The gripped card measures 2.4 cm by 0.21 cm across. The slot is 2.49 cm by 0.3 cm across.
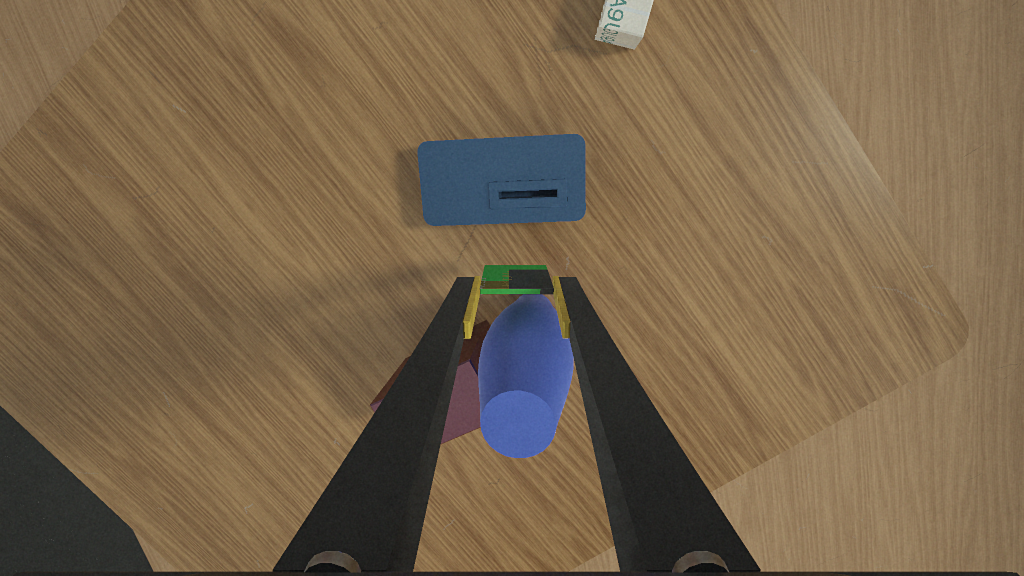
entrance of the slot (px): [527, 194]
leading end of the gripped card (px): [515, 267]
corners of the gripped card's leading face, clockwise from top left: [484, 264], [546, 264], [545, 270], [484, 270]
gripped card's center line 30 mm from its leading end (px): [516, 289]
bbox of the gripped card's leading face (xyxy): [484, 264, 546, 270]

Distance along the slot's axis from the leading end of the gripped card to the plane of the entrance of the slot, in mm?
Hard to tell from nearly end-on: probably 20 to 41 mm. A side view would help.
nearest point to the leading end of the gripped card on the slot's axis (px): [524, 197]
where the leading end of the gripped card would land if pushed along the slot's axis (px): [519, 256]

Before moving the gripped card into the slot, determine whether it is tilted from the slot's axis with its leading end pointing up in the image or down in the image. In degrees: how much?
up, 2°

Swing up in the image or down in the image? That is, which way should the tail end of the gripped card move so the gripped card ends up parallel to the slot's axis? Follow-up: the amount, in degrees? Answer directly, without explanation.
up, 2°

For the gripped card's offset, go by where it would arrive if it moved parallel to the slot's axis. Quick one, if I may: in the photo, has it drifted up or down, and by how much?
Down, 27 mm

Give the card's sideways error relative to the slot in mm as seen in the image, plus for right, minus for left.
-3 mm

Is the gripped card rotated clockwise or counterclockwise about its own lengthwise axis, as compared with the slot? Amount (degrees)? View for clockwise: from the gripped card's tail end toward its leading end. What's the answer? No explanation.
clockwise, 3°

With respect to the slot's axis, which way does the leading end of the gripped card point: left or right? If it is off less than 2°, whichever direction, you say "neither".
left

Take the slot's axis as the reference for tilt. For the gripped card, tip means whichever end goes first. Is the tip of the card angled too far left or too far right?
Too far left
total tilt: 6°
